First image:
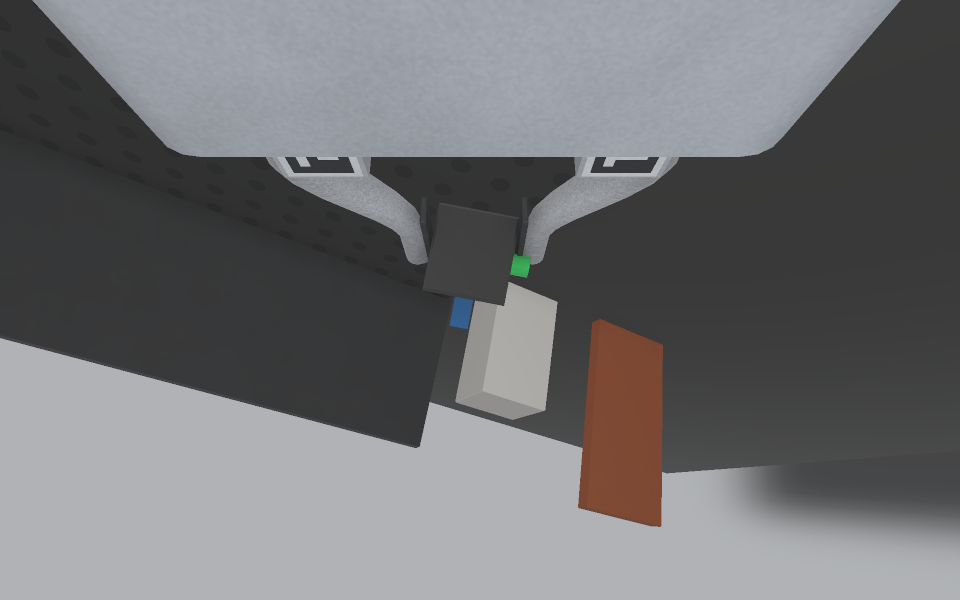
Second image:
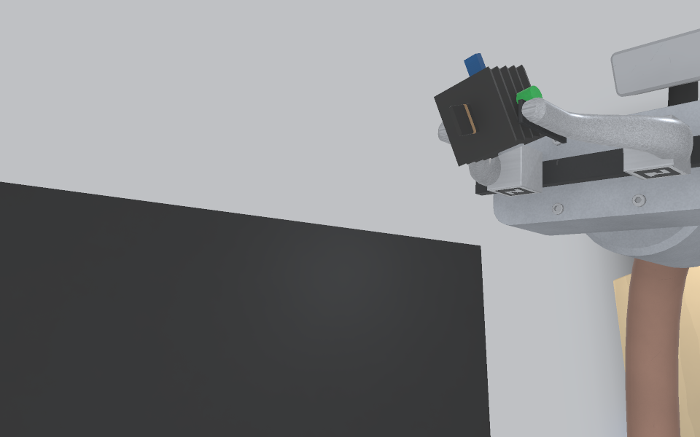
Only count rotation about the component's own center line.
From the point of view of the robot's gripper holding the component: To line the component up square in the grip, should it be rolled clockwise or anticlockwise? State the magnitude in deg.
11° anticlockwise
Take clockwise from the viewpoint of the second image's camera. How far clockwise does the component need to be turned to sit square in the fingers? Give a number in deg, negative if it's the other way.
11
